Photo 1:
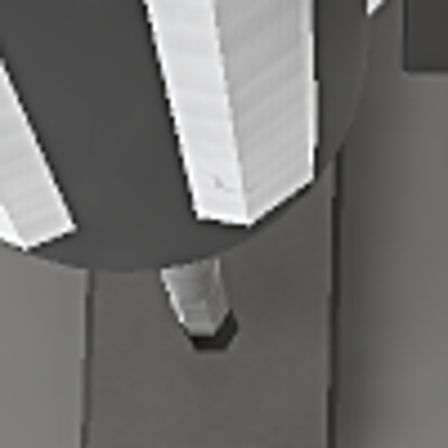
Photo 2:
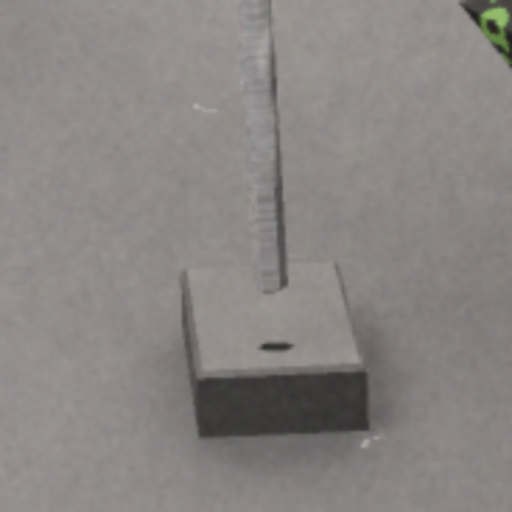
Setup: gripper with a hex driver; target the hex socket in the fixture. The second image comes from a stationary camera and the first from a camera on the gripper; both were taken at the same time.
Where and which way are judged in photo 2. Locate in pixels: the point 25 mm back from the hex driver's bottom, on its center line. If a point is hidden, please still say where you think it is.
(255, 24)

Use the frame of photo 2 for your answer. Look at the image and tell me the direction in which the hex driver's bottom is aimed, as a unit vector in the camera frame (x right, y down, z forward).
[0.09, 0.92, 0.37]

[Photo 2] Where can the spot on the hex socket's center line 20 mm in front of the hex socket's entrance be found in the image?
(270, 134)

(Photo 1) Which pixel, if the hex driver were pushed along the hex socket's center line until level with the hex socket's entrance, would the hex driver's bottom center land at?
(204, 335)

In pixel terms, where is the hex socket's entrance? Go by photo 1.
(211, 326)

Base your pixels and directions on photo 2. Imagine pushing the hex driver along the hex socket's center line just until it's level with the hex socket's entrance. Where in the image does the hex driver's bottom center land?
(272, 348)

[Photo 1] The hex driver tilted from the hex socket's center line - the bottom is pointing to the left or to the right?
Right

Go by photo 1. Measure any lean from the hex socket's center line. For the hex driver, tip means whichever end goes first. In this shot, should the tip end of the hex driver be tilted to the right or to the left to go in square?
It should be tilted to the left.

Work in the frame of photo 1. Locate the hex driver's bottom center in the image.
(202, 310)

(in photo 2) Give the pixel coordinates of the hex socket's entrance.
(276, 346)

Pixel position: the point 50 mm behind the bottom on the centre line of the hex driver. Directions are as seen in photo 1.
(134, 64)

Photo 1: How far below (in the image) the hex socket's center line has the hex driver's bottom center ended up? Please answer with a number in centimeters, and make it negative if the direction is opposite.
0.06

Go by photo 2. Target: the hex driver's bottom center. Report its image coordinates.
(270, 288)

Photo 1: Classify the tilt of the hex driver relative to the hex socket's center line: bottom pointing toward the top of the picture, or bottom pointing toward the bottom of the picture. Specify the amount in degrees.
Up, 4 degrees

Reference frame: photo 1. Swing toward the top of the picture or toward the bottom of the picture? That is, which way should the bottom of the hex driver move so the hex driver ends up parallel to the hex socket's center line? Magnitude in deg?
Down, 4 degrees

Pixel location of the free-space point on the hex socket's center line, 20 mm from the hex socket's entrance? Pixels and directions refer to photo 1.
(204, 230)

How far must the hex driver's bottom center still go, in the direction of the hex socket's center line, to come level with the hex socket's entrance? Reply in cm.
0.58 cm

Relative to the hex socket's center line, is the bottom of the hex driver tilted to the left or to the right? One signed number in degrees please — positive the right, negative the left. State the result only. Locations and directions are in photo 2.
2
